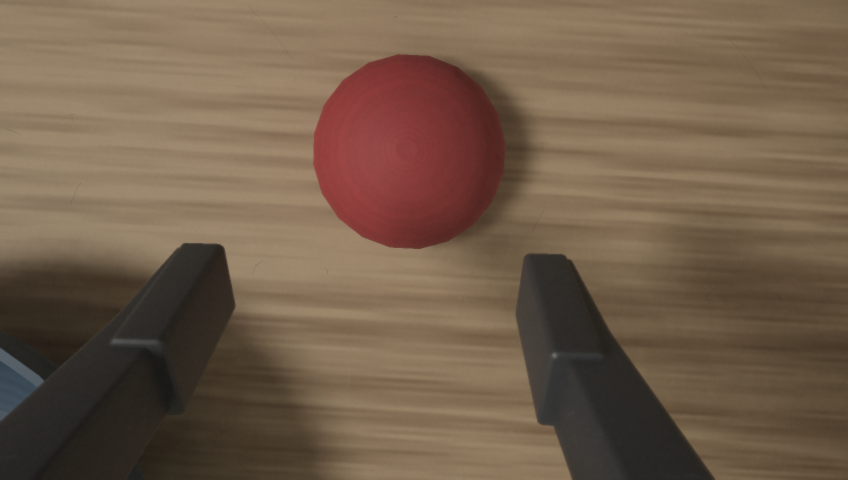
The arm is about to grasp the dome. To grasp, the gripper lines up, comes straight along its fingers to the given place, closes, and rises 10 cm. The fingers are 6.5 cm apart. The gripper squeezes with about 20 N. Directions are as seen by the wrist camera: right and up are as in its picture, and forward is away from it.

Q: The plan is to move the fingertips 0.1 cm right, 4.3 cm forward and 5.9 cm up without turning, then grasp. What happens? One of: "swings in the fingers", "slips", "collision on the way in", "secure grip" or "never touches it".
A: slips

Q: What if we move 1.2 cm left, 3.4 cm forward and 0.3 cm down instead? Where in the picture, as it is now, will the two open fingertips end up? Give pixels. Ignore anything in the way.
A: [230, 280] and [455, 287]

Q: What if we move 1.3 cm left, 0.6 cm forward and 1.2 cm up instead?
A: [185, 226] and [460, 234]

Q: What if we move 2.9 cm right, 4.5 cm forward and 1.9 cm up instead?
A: [376, 206] and [586, 212]

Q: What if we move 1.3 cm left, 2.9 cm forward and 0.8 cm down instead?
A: [223, 298] and [455, 305]
